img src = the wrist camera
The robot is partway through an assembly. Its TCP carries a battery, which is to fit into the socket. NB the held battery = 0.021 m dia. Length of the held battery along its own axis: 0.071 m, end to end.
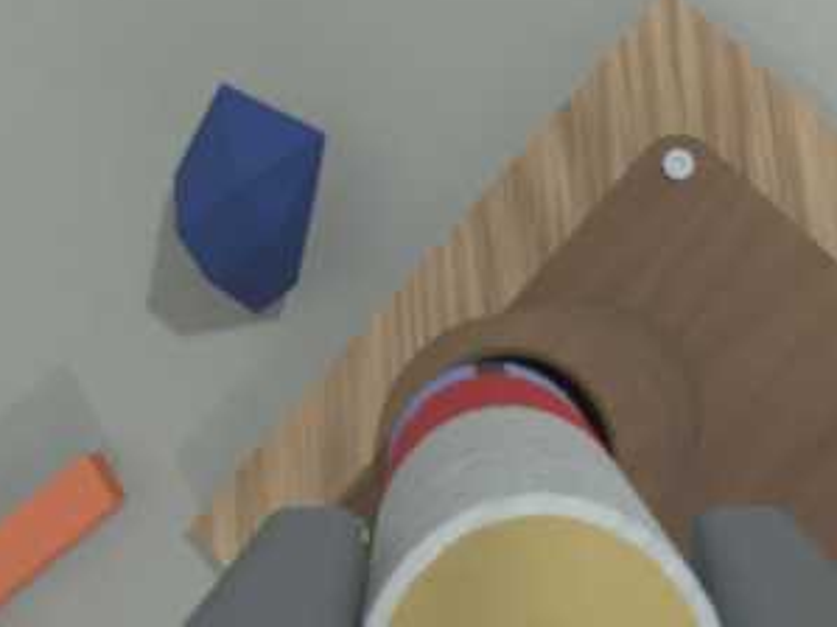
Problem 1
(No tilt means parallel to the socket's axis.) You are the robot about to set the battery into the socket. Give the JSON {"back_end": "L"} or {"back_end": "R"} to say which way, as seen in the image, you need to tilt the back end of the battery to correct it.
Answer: {"back_end": "L"}

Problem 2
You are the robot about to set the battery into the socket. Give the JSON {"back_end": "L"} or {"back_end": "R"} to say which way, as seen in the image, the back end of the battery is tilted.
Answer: {"back_end": "R"}

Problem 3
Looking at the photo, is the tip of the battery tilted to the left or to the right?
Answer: To the left.

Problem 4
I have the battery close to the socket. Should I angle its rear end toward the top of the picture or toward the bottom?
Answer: Top

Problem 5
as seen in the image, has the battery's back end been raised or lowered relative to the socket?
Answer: it's been lowered.
